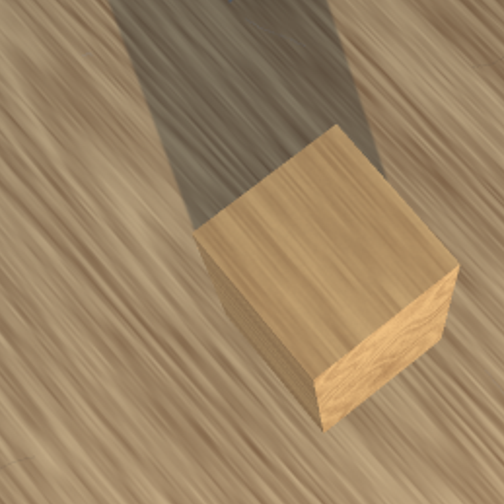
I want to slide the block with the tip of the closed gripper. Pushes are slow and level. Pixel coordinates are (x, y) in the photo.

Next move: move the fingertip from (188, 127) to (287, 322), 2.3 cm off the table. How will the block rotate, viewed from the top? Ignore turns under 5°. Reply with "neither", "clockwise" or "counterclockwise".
counterclockwise
